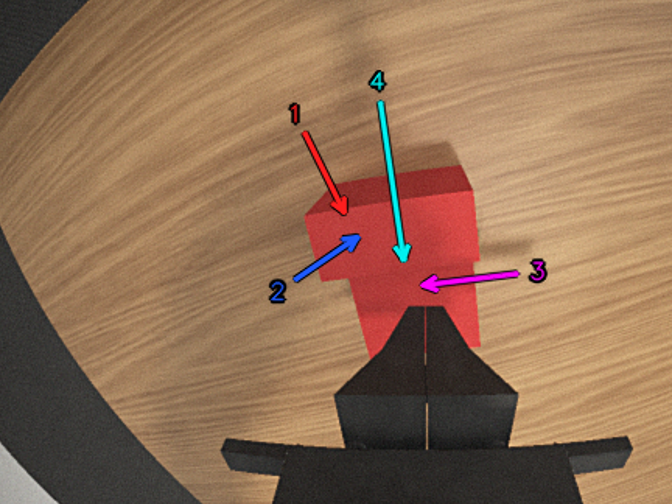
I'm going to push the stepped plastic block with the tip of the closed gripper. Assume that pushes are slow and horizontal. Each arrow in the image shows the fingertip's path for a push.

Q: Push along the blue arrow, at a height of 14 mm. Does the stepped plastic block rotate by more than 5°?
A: Yes
